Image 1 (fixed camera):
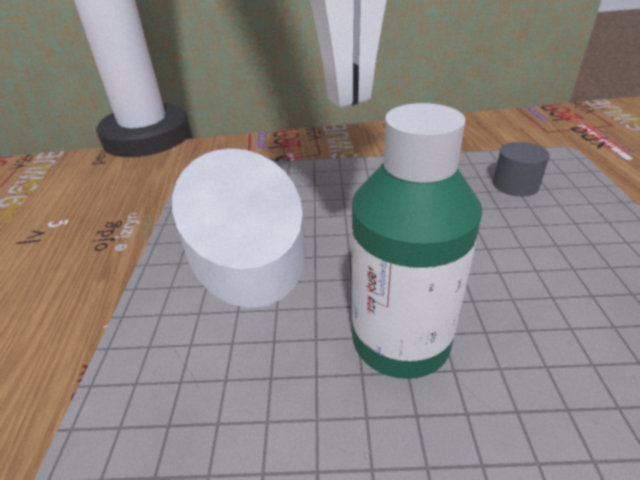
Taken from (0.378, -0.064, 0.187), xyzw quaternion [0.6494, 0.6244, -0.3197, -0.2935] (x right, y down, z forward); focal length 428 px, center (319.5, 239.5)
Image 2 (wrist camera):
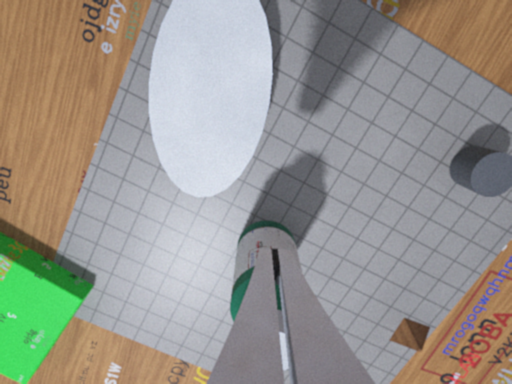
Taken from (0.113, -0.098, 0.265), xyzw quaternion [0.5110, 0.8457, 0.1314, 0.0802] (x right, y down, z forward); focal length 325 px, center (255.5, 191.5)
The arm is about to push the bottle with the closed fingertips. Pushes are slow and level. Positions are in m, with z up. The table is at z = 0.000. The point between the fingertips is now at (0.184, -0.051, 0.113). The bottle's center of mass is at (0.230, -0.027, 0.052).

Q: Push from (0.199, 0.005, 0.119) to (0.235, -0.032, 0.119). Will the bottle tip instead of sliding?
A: Yes
